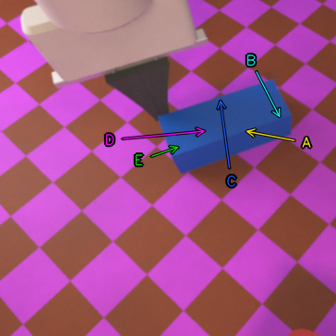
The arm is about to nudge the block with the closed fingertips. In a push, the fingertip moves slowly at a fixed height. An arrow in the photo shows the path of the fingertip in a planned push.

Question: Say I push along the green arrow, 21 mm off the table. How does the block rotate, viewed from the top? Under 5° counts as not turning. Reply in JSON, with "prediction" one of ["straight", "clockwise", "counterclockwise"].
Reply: {"prediction": "straight"}
